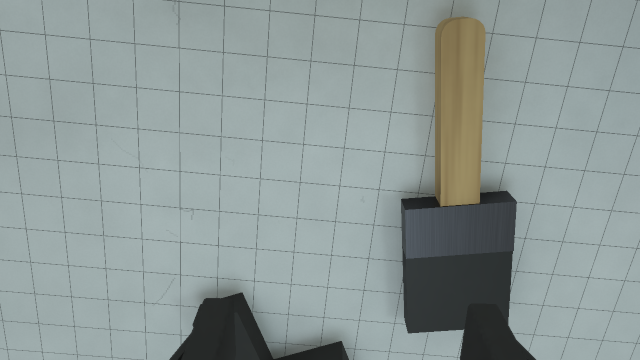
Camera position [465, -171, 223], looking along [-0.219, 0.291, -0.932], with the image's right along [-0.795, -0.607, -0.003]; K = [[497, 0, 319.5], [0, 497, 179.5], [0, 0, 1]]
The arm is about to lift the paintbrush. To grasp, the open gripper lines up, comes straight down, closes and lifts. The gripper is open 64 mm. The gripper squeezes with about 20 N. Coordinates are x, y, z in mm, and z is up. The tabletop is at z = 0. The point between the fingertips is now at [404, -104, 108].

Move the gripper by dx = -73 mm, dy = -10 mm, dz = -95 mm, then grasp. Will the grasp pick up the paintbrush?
No.
